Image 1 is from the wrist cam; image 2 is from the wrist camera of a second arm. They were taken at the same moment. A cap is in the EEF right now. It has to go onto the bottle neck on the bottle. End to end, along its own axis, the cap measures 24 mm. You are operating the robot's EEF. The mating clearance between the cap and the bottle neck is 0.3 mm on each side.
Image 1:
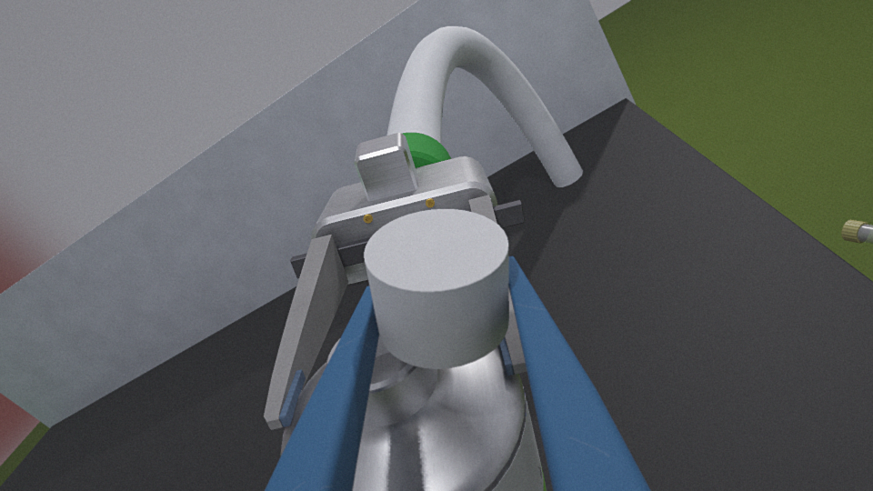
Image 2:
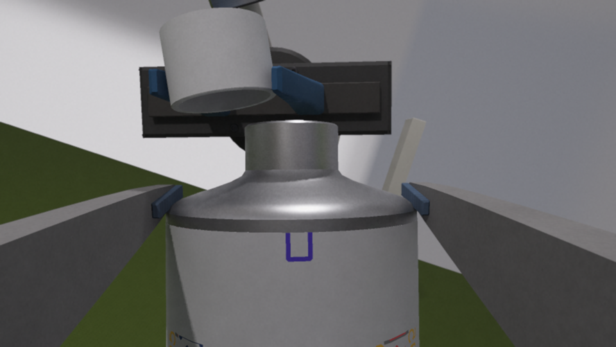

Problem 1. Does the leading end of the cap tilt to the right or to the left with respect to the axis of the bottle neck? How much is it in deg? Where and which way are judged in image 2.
Right, 9 degrees
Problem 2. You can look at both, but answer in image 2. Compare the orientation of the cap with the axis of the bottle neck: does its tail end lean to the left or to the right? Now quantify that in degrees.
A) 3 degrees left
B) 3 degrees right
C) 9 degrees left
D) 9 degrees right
C
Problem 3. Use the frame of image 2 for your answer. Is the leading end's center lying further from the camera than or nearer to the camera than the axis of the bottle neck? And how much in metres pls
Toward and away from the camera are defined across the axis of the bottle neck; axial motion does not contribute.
Further, 0.006 m
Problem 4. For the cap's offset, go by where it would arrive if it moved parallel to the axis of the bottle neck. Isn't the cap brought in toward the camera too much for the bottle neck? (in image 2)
No
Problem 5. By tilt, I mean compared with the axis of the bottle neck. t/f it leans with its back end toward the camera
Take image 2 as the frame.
false
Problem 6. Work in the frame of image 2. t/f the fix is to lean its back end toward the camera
true
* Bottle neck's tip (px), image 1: (375, 350)
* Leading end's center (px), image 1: (443, 320)
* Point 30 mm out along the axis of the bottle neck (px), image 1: (339, 268)
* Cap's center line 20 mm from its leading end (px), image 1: (437, 259)
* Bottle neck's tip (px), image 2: (291, 126)
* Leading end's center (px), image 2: (225, 101)
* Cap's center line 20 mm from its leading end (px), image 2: (215, 42)
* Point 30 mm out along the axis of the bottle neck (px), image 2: (290, 32)
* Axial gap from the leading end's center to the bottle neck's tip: 0.009 m
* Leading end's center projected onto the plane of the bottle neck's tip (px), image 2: (225, 128)
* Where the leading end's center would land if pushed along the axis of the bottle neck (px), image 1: (450, 342)
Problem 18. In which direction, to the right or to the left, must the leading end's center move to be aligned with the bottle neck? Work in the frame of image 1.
Left
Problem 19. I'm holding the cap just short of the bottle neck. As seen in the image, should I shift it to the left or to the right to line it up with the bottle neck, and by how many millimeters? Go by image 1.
To the left, 20 mm
